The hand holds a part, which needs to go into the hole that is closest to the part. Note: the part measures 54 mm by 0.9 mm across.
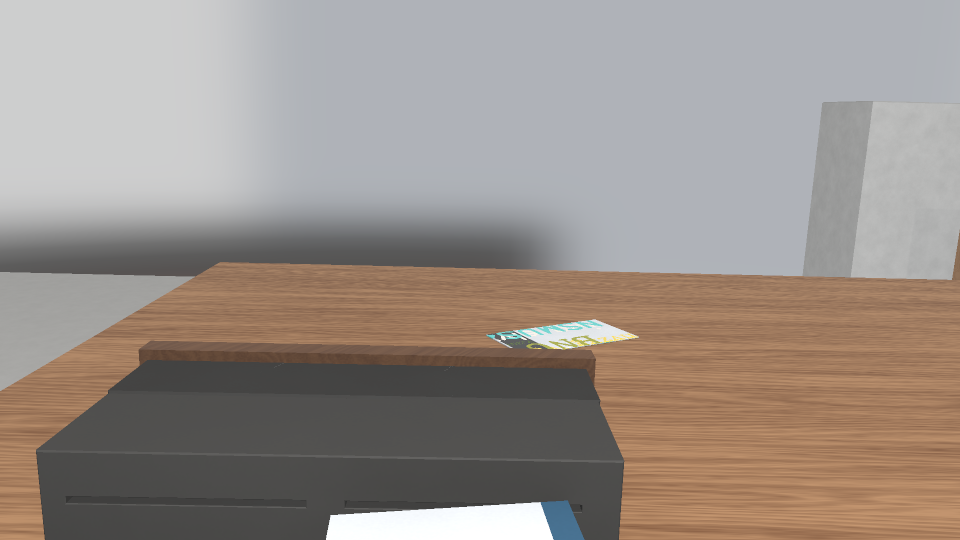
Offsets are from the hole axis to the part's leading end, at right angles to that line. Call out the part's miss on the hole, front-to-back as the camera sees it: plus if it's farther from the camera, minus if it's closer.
-1 mm
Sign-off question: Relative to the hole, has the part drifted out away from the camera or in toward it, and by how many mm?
In toward the camera, 1 mm
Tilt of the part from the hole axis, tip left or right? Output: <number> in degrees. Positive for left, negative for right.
5
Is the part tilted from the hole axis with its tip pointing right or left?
left
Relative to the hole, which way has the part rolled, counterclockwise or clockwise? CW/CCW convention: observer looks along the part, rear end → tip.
counterclockwise
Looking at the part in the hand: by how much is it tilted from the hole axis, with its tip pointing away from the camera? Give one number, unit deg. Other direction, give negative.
1
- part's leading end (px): (450, 509)
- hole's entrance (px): (463, 506)
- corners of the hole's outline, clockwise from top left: (347, 501), (579, 505), (579, 512), (347, 508)
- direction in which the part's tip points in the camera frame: [-0.09, -0.19, 0.98]
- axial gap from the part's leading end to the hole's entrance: 2 mm
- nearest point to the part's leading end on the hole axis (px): (463, 512)
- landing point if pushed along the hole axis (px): (451, 503)
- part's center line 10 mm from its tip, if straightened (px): (449, 532)
